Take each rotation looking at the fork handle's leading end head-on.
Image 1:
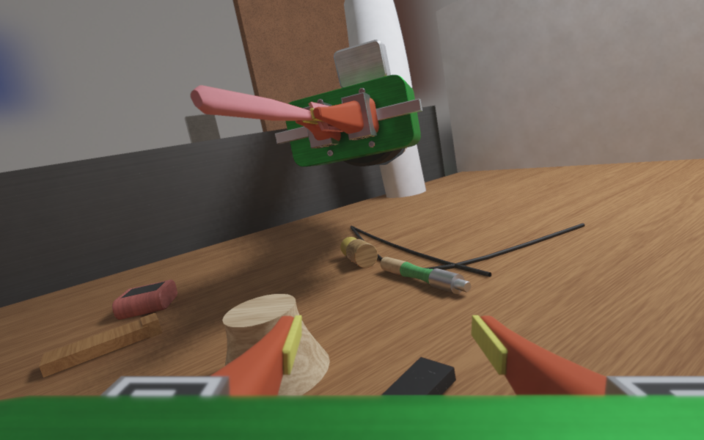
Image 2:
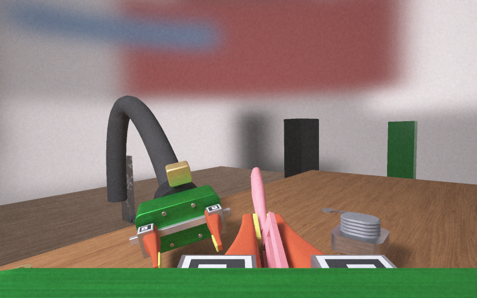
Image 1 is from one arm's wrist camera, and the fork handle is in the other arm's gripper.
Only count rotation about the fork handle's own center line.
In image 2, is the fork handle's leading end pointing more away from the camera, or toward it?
away
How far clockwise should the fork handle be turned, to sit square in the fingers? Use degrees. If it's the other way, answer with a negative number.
+15.9
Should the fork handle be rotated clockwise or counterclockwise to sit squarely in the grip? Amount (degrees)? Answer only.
clockwise, 15.9 degrees
